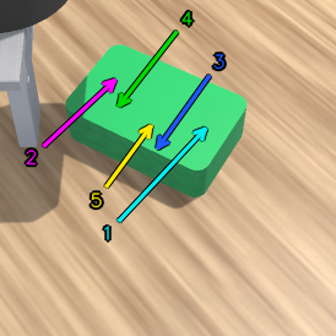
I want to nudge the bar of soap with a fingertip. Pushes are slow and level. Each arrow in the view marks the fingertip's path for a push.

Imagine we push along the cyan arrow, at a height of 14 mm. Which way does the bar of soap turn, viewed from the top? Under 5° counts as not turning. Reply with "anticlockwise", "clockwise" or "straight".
anticlockwise
